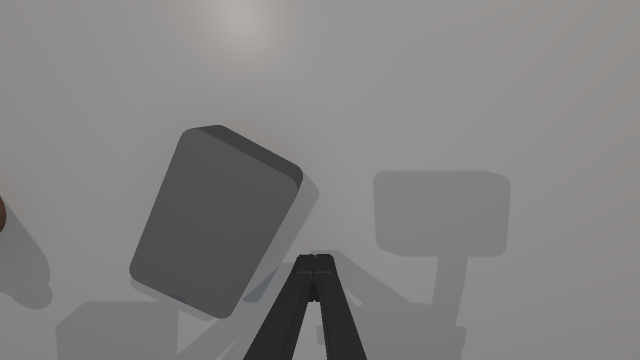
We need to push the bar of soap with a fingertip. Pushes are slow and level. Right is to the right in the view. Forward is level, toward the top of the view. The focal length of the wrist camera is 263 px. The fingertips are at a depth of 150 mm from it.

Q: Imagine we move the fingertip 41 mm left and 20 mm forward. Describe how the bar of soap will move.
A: It slides along with almost no turn.

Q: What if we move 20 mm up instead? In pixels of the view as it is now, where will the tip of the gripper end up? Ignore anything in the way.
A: [313, 291]
